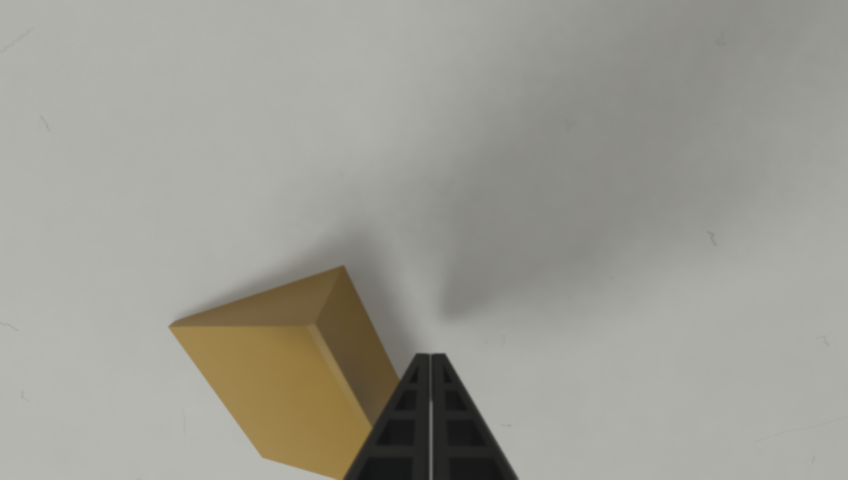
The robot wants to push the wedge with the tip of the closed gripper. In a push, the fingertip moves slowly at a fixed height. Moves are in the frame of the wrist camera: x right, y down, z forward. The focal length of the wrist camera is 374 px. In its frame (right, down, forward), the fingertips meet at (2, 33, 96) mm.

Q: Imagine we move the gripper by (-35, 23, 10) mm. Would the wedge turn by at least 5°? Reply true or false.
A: true

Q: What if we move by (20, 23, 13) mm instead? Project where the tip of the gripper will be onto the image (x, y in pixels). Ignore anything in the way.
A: (498, 431)
